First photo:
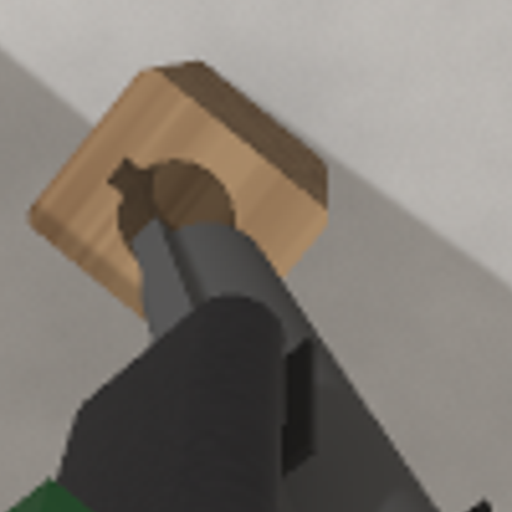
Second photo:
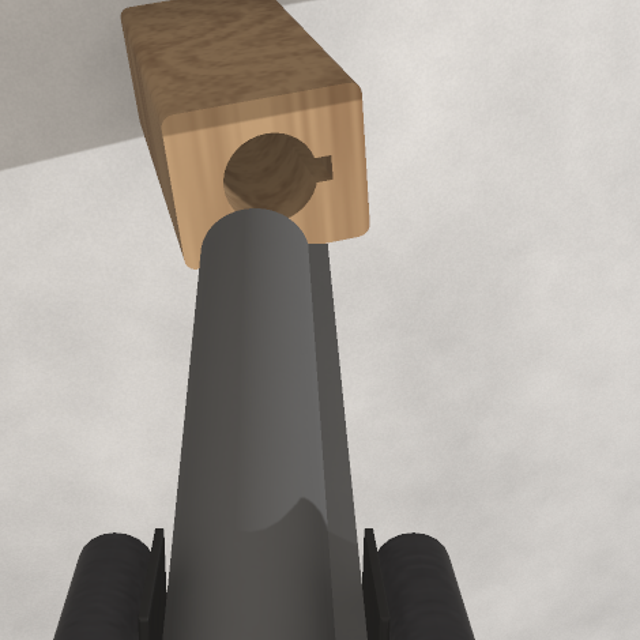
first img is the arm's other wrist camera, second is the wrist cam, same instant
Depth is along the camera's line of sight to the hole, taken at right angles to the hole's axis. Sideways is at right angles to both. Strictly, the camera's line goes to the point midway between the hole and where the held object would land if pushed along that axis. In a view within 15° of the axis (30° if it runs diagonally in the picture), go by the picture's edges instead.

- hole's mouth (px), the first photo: [176, 218]
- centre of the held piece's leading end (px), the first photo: [206, 287]
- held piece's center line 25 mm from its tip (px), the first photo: [235, 349]
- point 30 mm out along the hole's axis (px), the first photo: [149, 250]
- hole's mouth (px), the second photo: [271, 179]
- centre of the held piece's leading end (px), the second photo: [255, 256]
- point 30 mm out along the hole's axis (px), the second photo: [313, 253]
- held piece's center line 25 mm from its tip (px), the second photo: [253, 354]
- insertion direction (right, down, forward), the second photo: [-0.21, -0.50, 0.84]
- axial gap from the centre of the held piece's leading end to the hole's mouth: 2.67 cm
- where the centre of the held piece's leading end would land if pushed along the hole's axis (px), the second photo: [224, 189]
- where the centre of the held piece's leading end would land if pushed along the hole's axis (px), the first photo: [222, 253]
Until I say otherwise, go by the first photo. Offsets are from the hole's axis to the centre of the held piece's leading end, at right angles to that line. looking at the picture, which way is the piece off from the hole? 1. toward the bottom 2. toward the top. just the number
1
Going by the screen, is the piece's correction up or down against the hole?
The correction is up on the screen.
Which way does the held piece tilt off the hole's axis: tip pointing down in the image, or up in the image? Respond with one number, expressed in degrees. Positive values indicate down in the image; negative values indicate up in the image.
-5
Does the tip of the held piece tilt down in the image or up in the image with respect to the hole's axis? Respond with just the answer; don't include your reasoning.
up
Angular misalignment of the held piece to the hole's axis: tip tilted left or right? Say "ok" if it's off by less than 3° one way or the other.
left
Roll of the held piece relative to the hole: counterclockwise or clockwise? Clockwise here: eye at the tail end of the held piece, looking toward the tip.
clockwise
